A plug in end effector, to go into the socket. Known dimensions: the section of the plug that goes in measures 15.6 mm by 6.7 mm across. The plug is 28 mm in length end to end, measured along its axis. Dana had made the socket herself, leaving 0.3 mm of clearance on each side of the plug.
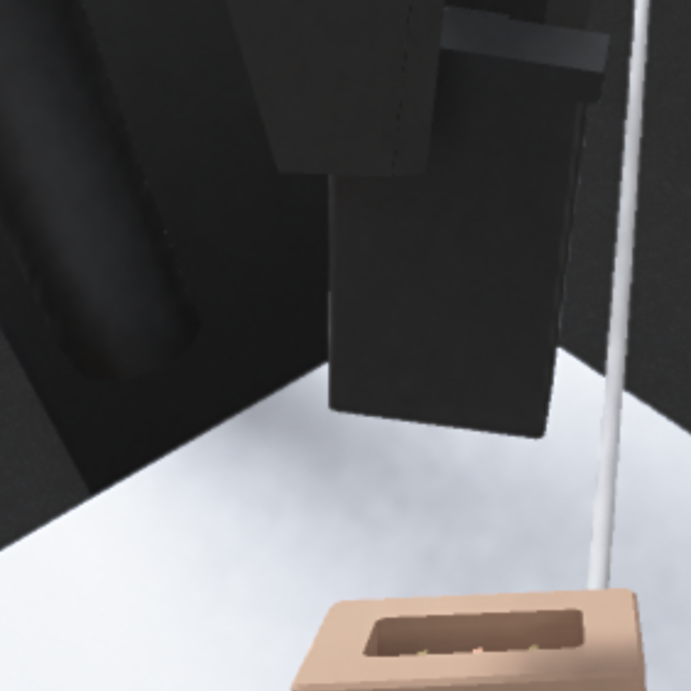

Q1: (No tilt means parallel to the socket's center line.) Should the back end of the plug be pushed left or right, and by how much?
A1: Left, 6°

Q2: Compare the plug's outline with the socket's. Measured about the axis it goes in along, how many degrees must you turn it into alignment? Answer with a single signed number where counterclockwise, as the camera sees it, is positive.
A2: +3 degrees

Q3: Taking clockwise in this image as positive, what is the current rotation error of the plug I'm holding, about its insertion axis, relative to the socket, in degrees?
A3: +3°

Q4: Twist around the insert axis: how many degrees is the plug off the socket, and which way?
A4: 3°, clockwise

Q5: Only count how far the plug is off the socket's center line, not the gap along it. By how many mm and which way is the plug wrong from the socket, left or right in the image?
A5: 1.4 mm left

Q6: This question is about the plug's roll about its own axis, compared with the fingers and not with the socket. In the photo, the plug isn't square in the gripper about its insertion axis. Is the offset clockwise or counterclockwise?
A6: Counterclockwise

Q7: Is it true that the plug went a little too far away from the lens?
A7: Yes

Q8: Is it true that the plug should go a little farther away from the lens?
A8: No

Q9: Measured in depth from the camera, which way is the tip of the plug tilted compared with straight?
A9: Away from the camera

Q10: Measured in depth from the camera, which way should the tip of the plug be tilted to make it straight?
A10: Toward the camera

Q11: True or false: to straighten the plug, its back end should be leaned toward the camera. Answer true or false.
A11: false
